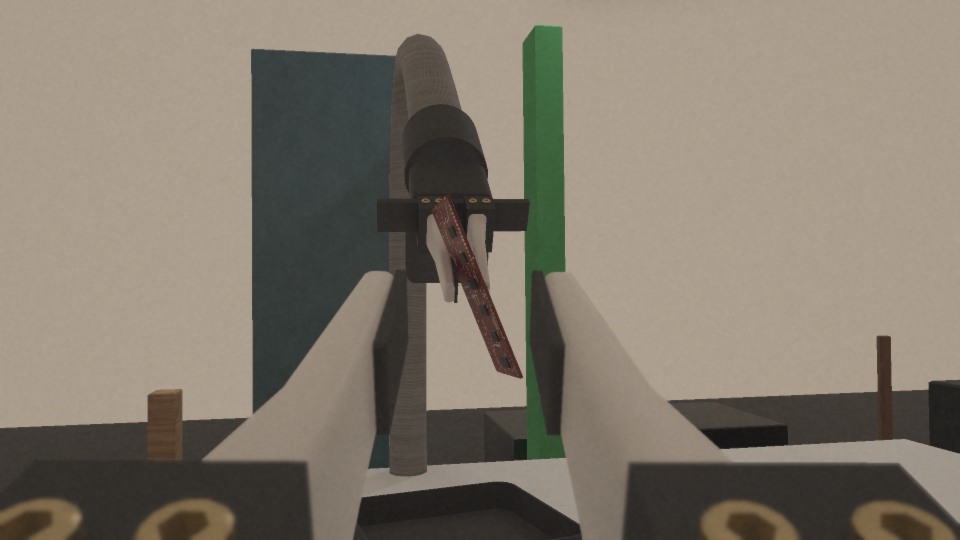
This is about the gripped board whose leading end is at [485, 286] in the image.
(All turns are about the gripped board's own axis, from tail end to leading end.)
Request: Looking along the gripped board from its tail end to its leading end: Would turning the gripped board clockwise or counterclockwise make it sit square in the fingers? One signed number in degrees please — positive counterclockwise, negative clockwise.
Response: 21

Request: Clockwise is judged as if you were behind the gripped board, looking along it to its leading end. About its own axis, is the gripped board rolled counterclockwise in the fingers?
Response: No
